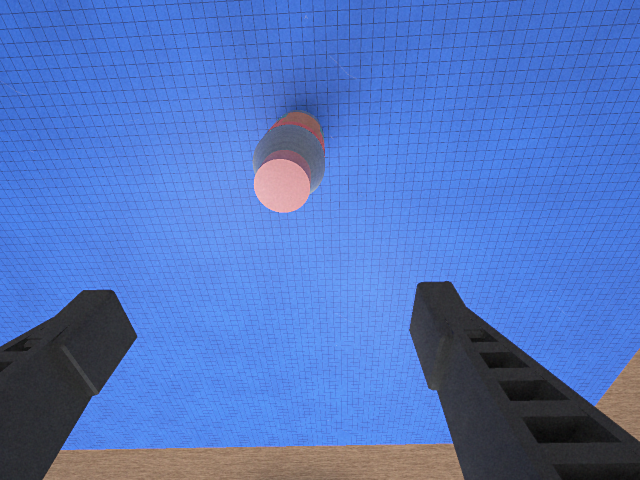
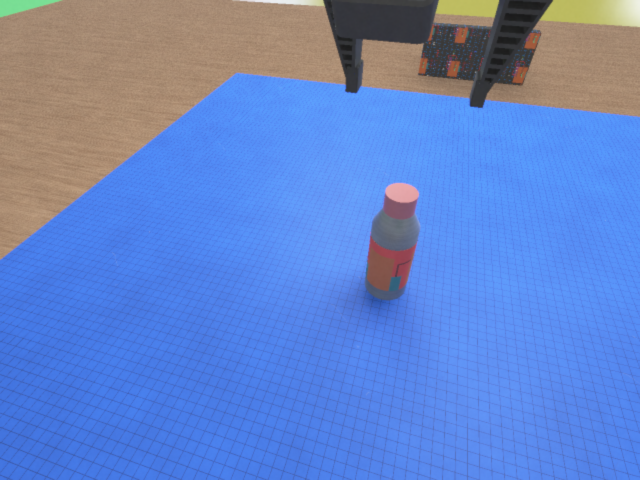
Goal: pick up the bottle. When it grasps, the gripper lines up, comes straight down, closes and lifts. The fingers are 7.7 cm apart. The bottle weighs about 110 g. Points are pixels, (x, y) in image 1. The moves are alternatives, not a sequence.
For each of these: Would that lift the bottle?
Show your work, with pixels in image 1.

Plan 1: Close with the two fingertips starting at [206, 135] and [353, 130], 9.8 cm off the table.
Way in: clear.
The fingers overlap it by 2.2 cm from their tips.
They meet a corner or a slope.
That's too steep for friction to hold.
Answer: No

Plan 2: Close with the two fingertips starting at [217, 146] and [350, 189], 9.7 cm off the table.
Way in: clear.
The fingers overlap it by 2.2 cm from their tips.
Width at the pads: 2.9 cm
Once gripped, the pads press on it about 25° from head-on.
Weight: about 110 g
Center of mass: [293, 153], 0.2 cm horizontally from the middle of where it's gripped
The pads can hold that.
Answer: Yes
